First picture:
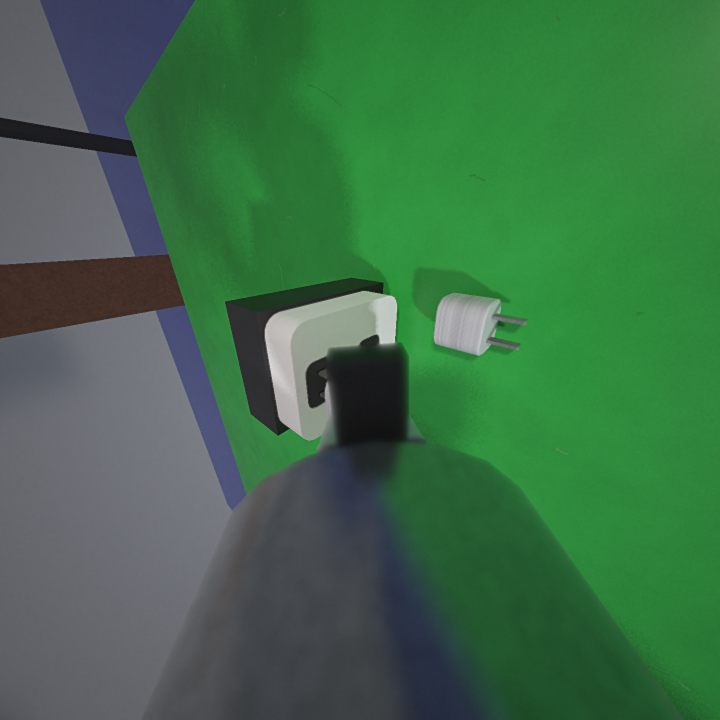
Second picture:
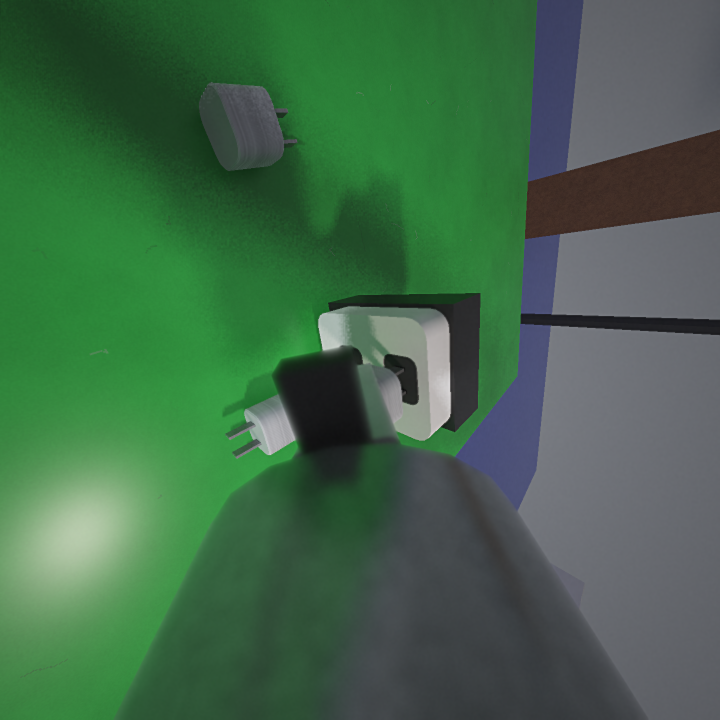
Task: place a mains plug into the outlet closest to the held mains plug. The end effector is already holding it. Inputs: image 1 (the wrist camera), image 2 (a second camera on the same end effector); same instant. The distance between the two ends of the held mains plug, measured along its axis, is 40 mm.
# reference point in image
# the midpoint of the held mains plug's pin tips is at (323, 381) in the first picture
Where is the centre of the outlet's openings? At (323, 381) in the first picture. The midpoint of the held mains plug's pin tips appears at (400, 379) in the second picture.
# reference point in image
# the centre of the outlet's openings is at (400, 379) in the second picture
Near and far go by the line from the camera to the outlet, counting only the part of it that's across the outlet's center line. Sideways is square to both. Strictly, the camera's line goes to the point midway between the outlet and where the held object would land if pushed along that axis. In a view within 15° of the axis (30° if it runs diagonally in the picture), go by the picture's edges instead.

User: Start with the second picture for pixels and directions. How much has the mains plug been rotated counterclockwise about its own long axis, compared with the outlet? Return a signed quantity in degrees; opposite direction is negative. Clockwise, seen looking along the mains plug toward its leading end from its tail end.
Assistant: 0

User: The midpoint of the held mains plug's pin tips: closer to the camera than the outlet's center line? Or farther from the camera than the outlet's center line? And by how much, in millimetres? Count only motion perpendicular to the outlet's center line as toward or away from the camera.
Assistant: Closer, 0.1 mm

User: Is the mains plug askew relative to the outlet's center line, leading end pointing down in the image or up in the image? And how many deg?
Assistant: 0°
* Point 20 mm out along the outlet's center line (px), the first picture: (351, 395)
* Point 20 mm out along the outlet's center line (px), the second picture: (374, 395)
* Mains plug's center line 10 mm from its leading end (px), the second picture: (388, 387)
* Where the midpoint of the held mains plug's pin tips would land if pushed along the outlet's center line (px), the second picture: (400, 379)
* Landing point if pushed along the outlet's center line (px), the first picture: (323, 381)
